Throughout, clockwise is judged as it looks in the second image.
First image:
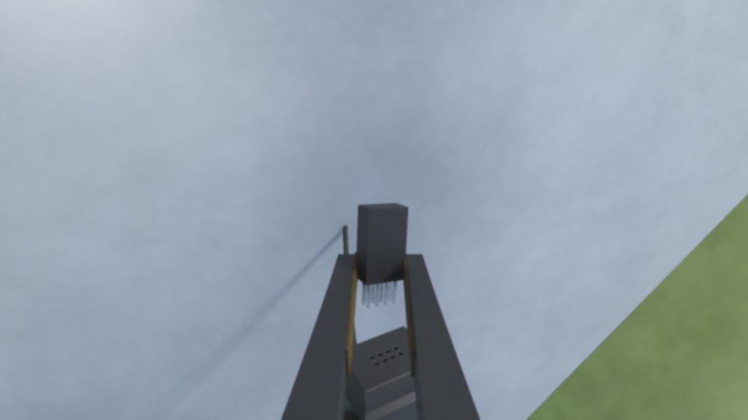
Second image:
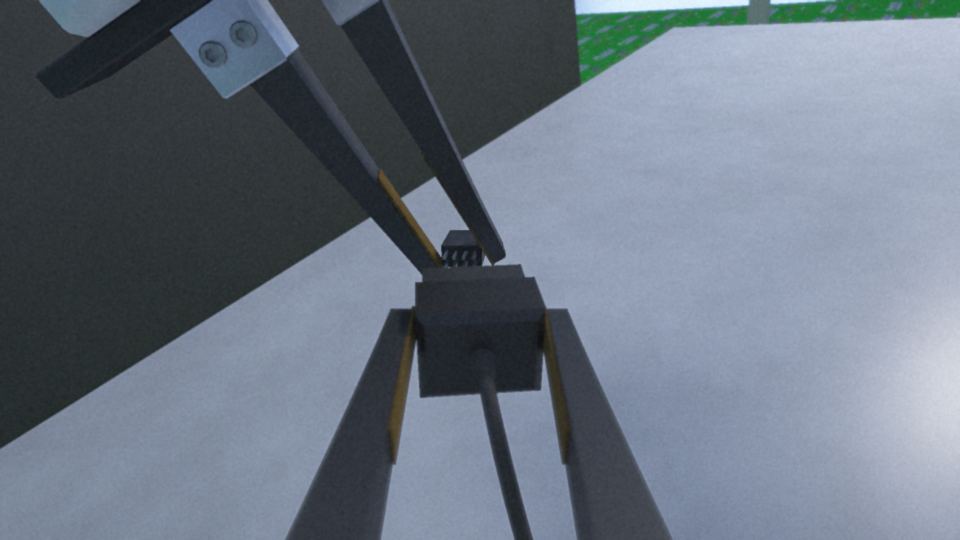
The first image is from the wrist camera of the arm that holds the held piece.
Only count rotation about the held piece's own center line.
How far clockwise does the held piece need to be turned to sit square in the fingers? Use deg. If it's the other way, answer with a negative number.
-28

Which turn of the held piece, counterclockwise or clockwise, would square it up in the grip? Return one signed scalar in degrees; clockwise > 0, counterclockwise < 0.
-28
